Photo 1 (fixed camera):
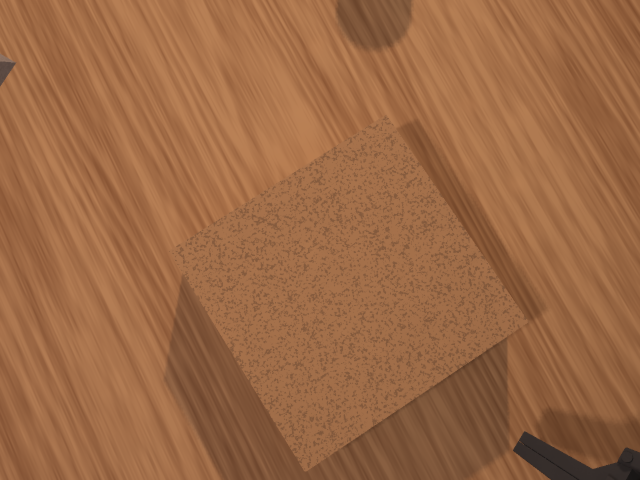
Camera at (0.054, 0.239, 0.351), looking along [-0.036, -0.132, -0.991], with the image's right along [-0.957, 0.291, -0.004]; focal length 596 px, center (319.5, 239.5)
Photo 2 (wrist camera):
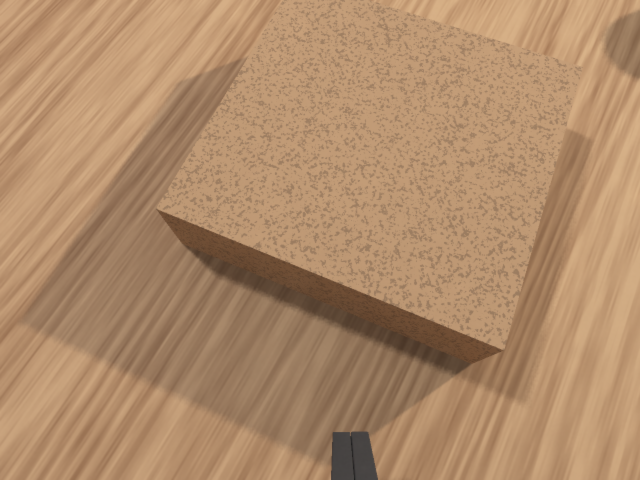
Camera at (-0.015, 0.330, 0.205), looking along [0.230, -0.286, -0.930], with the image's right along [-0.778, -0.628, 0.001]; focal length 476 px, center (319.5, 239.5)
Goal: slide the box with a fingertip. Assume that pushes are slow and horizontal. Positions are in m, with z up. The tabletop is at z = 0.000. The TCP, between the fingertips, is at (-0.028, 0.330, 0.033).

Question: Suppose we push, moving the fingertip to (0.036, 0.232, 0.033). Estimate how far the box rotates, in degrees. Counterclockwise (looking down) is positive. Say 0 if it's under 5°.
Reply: 0

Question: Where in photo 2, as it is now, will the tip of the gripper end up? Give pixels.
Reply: (373, 150)

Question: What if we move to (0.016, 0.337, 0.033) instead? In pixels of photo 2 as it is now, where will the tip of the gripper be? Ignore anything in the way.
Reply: (237, 383)
